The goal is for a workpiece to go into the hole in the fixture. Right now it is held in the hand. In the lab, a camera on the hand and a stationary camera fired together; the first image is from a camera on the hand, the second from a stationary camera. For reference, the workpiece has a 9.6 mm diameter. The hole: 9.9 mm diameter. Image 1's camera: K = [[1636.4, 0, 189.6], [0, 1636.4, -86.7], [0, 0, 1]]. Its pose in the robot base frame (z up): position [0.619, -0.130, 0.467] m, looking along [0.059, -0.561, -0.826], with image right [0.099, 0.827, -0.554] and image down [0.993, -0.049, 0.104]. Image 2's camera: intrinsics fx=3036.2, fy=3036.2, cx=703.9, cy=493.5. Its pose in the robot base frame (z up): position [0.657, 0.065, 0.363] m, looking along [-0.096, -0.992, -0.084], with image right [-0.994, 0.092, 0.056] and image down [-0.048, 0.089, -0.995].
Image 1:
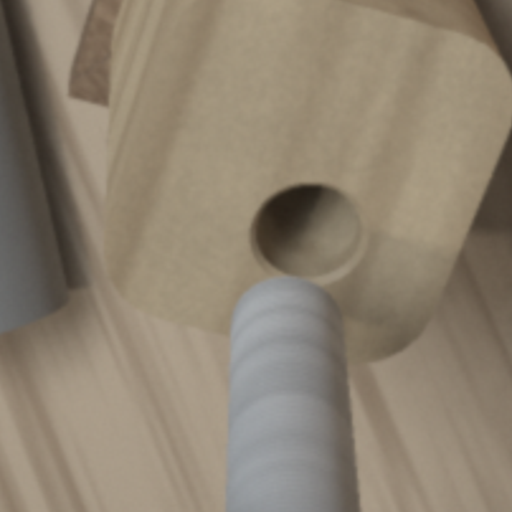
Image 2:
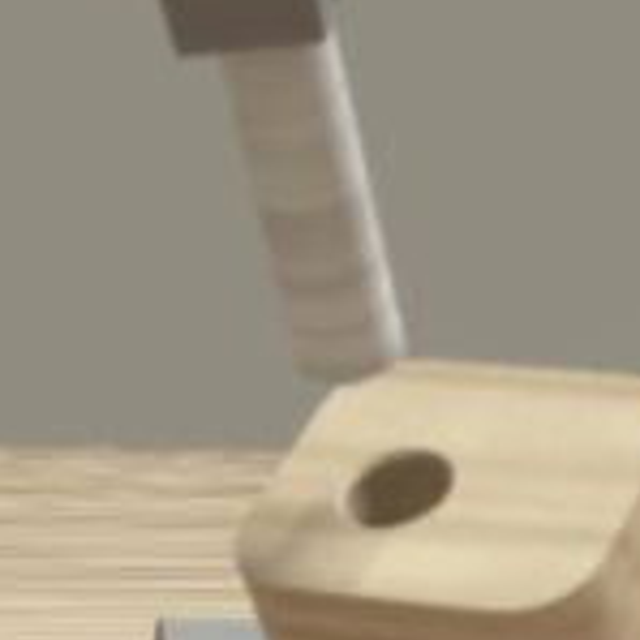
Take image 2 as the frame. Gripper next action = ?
Swing the workpiece's tail end 4° to the left and 3° nearer to the camera, pivoting on its leading end. Shift the workpiece 3 mm nearer to the camera. Then push it straight in.
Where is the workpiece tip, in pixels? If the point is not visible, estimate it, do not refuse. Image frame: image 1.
(287, 322)
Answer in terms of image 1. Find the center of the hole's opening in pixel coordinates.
(309, 235)
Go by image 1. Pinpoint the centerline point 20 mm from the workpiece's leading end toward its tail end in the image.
(291, 465)
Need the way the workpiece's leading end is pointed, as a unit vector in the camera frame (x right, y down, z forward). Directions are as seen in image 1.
[0.04, -0.29, 0.96]
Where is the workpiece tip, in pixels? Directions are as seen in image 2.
(351, 359)
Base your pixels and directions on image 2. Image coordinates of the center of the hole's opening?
(395, 487)
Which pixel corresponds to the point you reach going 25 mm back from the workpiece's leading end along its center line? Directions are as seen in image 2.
(292, 109)
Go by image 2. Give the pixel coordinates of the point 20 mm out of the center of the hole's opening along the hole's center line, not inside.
(336, 310)
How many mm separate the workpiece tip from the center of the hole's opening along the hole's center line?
12 mm
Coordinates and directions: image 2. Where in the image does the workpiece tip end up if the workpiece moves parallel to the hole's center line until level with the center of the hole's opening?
(387, 467)
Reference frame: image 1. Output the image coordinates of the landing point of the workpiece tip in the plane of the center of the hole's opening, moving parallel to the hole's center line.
(275, 246)
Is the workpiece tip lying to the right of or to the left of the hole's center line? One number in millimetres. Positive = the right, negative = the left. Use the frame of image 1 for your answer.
-3
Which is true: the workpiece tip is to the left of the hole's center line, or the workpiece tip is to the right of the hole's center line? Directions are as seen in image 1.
Left
